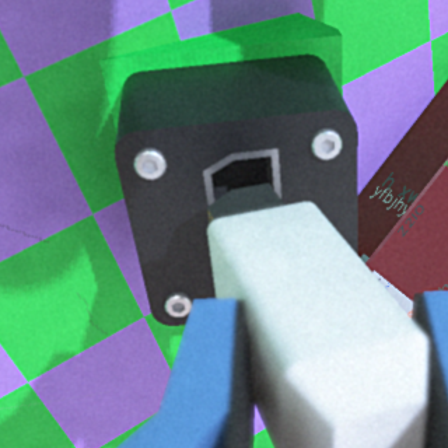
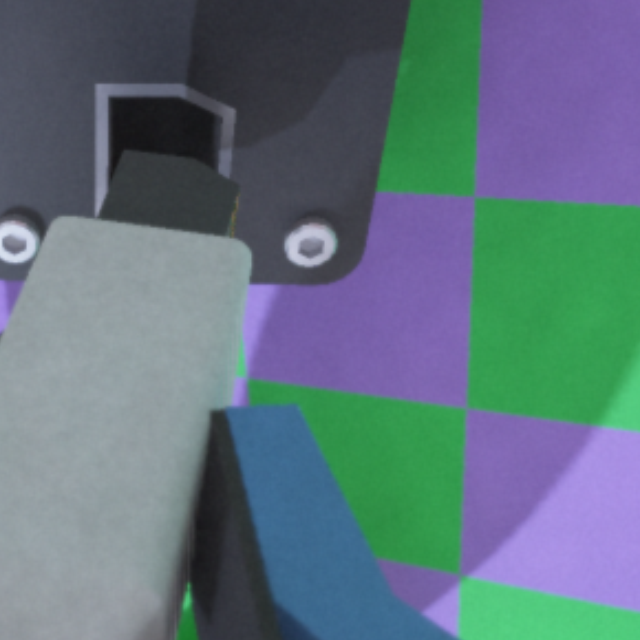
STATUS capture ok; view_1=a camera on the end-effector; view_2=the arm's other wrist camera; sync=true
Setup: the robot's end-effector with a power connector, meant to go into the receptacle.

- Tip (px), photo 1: (241, 227)
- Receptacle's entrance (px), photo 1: (244, 196)
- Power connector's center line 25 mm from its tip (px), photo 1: (289, 306)
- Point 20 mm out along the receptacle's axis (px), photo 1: (255, 259)
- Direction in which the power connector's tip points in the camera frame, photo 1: [-0.32, -0.56, 0.76]
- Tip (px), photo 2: (177, 221)
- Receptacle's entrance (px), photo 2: (163, 164)
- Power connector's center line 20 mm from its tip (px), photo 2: (129, 367)
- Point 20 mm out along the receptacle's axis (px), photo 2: (161, 285)
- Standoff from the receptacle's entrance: 10.1 mm
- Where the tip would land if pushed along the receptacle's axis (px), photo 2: (177, 164)
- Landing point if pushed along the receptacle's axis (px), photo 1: (236, 197)

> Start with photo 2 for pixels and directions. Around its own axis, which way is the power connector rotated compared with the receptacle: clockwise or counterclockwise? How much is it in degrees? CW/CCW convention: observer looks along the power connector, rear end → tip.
1° clockwise

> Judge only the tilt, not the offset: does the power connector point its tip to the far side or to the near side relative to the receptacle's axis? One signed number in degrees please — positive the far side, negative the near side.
-3

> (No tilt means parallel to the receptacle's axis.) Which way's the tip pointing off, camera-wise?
Toward the camera.

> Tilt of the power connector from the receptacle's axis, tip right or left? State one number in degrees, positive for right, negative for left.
+11

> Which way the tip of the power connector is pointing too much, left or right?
It points too much to the right.

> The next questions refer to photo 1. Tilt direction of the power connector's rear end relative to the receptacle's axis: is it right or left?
Right
